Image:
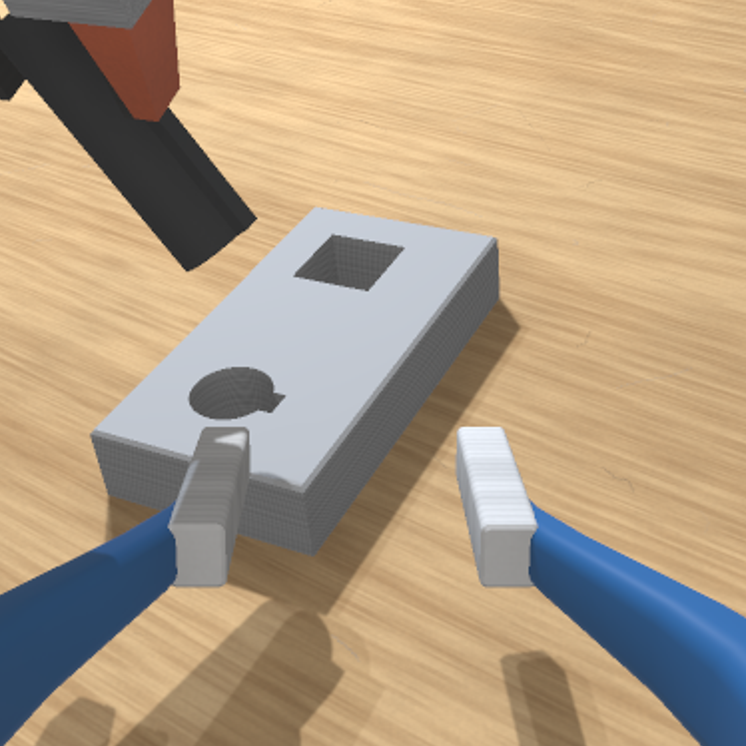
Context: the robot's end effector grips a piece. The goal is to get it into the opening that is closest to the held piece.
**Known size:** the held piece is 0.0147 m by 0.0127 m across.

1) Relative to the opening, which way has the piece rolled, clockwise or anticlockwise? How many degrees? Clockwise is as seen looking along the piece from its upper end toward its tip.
2 degrees anticlockwise
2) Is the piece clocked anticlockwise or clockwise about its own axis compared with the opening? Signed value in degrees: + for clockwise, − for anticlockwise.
-2
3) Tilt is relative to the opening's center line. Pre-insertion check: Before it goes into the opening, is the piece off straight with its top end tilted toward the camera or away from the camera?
Its top end is tilted 22° away from the camera.
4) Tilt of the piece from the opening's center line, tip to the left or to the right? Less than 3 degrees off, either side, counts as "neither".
right
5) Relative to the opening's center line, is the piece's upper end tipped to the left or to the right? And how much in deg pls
28 degrees left
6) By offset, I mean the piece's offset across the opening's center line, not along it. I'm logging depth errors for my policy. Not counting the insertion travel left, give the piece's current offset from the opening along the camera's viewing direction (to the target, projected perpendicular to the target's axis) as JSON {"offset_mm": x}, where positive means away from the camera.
{"offset_mm": -2.3}
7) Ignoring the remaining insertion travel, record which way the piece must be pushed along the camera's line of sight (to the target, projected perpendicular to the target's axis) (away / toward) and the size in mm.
Away, 2.3 mm
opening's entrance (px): [231, 392]
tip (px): [218, 245]
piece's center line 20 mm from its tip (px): [132, 139]
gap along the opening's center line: 29.5 mm
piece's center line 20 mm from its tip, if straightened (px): [194, 124]
